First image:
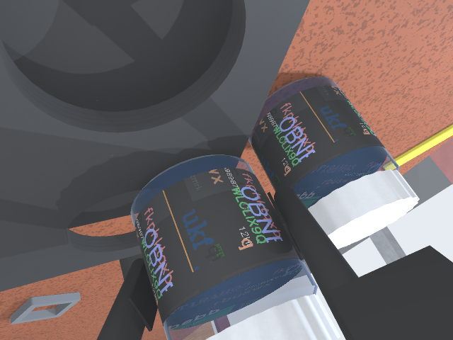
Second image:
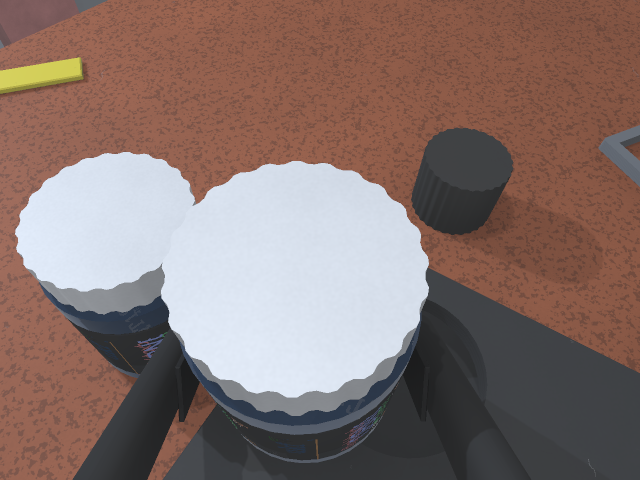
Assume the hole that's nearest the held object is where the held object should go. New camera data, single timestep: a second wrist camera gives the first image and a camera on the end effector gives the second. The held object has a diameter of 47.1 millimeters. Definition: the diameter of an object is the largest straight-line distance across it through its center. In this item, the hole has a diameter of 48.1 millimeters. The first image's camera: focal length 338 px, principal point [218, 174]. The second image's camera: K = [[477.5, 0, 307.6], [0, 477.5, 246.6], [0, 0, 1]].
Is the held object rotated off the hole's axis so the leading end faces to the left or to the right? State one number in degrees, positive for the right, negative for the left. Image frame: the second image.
1
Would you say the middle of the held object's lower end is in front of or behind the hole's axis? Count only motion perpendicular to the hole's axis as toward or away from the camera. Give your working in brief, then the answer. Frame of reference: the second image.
The second image: leading end at [305, 372], hole at [401, 367]
The first image: leading end at [192, 193], hole at [132, 223]
Let g be the gap along the axis, d the offset away from the second image's camera, and s the offset to the right in the second image
s ≈ -25.2 mm
In the second image it looks -13.9 mm out along the axis: 0.38 g + 0.9 d + 0.21 s = -13.9
In the first image it looks -4.5 mm out along the axis: 0.9 g + 0.42 d + 0.06 s = -4.5
Solving: g = 1.4 mm, d = -10.2 mm
Final answer: in front
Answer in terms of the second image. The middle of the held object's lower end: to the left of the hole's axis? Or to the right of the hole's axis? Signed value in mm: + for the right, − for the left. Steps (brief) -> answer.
Leading end at [305, 372], hole at [401, 367]
Gap along the axis ≈ 1.3 mm
Pushed straight in, it lands at [305, 373]
Its miss has a component of 90.2 px to the left
Scale that way ≈ 3.59 px/mm
Offset = 90.2 / 3.59 = 25.1 mm
Final answer: -25.1
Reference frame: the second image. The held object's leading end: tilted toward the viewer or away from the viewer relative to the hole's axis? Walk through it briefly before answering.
If it were straight, the held object would be seen about 19° from end-on
It's seen about 17° from end-on
Its back end leans 19 - 17 = 2° toward the viewer, so its leading end points away from the viewer
Final answer: away
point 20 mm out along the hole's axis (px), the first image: [145, 272]
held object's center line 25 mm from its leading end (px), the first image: [218, 253]
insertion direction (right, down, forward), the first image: [-0.36, -0.81, 0.47]
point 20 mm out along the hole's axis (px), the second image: [414, 339]
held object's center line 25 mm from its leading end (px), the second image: [302, 340]
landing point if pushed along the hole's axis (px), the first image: [191, 190]
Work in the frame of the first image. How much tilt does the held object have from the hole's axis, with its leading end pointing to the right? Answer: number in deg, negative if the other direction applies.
-1
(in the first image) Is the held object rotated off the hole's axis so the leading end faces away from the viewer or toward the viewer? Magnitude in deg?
3° away
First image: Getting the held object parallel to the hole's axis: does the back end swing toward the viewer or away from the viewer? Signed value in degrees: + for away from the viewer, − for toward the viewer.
3
